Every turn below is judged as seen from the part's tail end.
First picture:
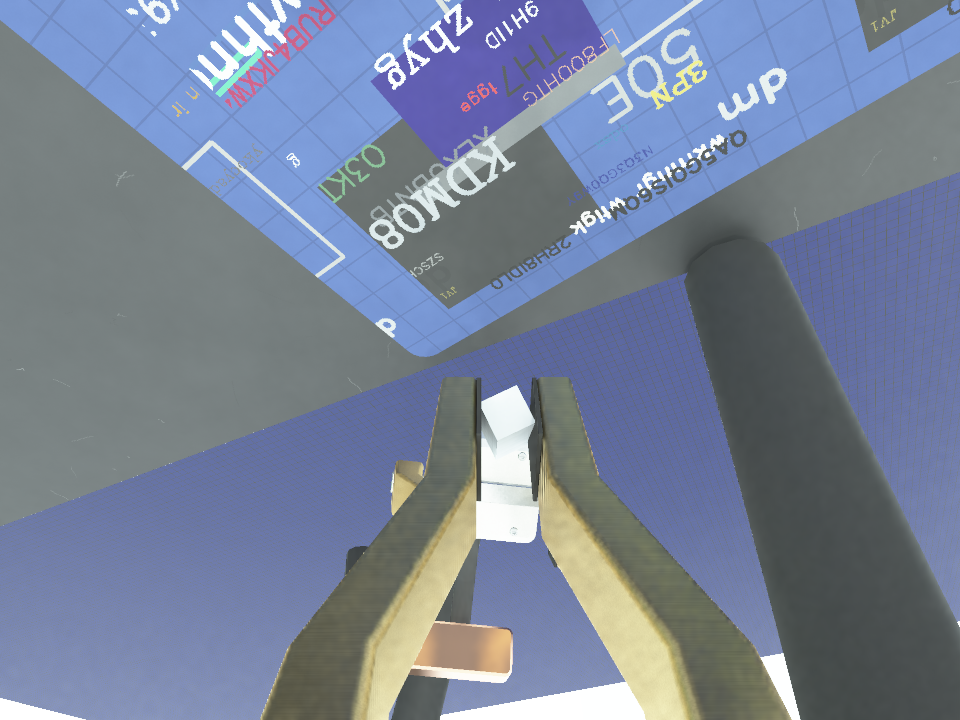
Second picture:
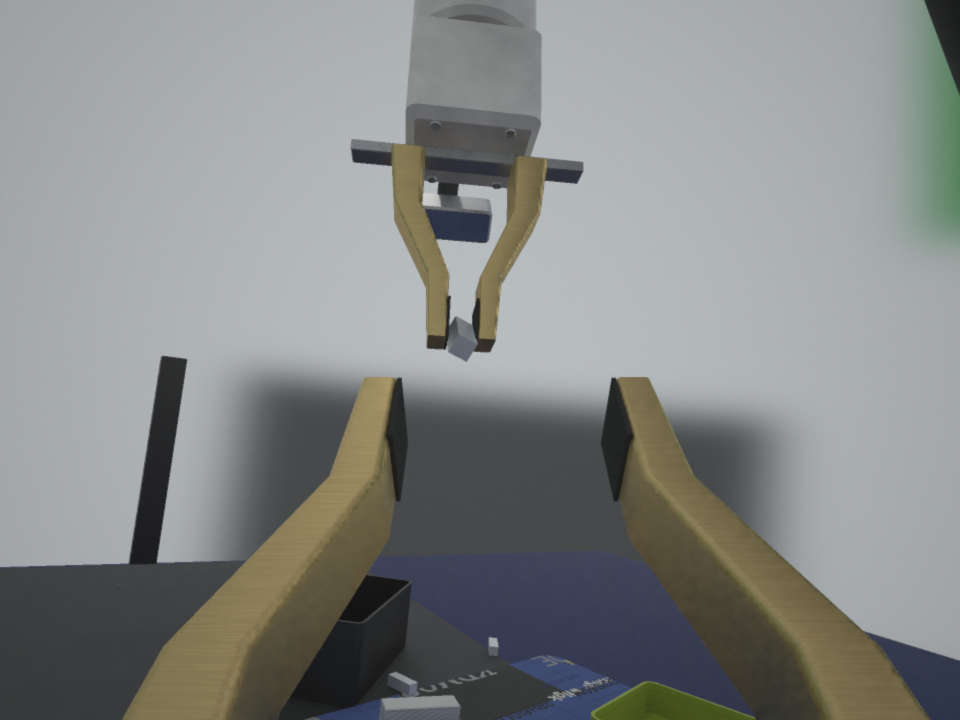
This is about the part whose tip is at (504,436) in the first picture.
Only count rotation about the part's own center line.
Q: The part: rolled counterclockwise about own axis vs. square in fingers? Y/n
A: Yes
